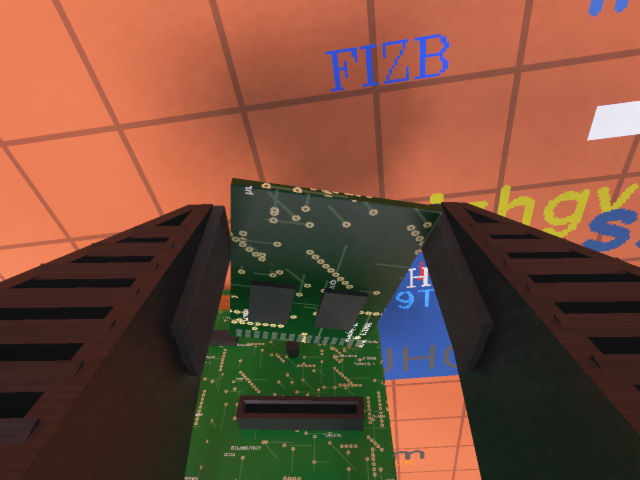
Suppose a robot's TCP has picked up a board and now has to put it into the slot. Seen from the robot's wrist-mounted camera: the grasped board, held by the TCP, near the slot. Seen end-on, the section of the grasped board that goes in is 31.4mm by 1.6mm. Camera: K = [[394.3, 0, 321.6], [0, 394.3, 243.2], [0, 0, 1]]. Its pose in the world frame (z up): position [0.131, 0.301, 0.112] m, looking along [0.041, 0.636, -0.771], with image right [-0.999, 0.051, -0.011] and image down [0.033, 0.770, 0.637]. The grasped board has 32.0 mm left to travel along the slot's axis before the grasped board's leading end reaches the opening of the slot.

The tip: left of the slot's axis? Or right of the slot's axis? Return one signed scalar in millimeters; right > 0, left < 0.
+0.4
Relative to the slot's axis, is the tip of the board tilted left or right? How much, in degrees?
left, 9.2 degrees
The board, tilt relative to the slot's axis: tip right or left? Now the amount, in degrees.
left, 9.2 degrees
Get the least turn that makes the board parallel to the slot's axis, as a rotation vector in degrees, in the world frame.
[11, -1, 11]
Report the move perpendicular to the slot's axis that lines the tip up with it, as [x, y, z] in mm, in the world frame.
[0.4, 0.0, -0.1]
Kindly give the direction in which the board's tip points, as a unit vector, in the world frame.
[0.23, 0.96, -0.18]
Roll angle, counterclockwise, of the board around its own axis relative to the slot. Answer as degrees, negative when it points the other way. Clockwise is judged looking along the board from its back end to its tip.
+1.4
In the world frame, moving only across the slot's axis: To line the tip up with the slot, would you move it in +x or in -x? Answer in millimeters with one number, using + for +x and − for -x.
+0.4
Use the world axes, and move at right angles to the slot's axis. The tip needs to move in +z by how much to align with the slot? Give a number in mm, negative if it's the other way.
-0.1
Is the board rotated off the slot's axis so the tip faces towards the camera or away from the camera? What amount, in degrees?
away, 11.8 degrees
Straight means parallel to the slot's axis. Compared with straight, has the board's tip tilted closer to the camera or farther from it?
Farther from the camera.
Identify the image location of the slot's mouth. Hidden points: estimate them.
[300, 407]
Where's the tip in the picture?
[297, 339]
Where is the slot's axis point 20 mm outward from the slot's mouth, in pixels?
[297, 367]
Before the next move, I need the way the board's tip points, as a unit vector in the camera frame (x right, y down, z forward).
[-0.18, 0.63, 0.76]
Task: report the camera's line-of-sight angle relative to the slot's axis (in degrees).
28.1 degrees
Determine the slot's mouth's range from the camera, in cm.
12.4 cm
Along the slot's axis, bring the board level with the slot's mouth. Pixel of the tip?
[302, 407]
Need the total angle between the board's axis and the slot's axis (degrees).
14.9 degrees
